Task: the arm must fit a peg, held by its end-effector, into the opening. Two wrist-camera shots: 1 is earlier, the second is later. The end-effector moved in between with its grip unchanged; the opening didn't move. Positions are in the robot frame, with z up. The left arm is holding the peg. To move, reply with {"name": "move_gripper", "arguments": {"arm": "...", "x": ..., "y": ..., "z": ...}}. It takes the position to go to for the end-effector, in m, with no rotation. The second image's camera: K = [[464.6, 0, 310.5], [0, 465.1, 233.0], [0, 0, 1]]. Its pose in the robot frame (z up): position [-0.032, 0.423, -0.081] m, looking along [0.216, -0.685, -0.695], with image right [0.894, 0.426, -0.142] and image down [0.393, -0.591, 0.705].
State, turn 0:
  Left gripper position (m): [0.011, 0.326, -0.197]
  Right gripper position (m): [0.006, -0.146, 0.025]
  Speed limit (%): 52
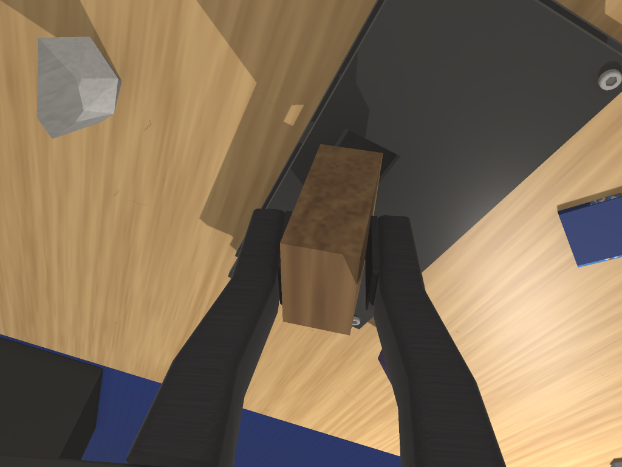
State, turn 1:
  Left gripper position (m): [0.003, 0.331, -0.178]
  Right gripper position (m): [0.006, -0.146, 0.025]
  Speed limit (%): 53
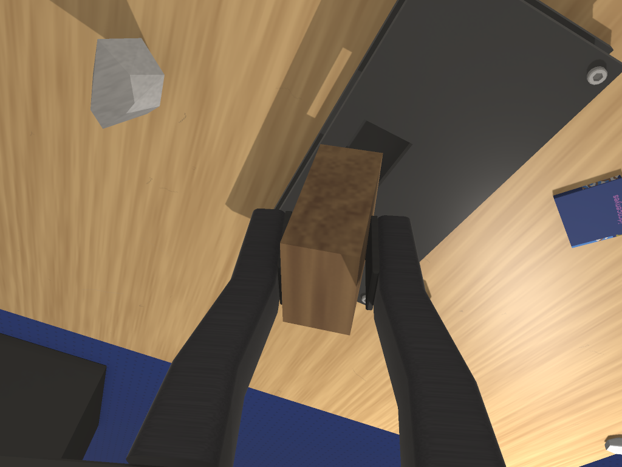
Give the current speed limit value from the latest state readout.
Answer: 53%
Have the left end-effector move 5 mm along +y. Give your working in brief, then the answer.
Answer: Now at [0.003, 0.331, -0.178]
Move by [0.000, 0.005, 0.000]
x: 0.003 + 0.000 = 0.003
y: 0.331 + 0.005 = 0.336
z: -0.178 + 0.000 = -0.178
Answer: {"name": "move_gripper", "arguments": {"arm": "left", "x": 0.003, "y": 0.336, "z": -0.178}}
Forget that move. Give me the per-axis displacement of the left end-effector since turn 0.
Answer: [-0.008, 0.005, 0.019]
